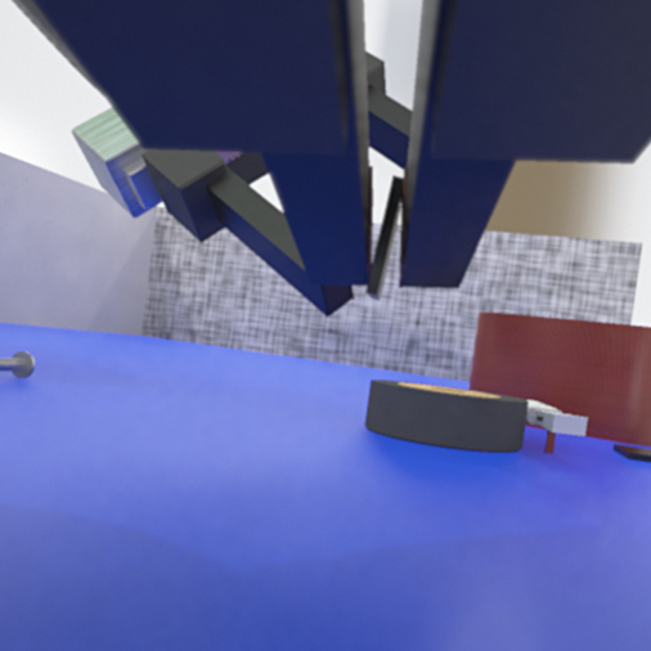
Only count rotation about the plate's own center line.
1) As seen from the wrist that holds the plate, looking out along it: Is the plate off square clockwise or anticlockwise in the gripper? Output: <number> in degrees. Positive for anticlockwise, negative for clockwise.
-12

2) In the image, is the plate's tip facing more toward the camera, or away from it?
away
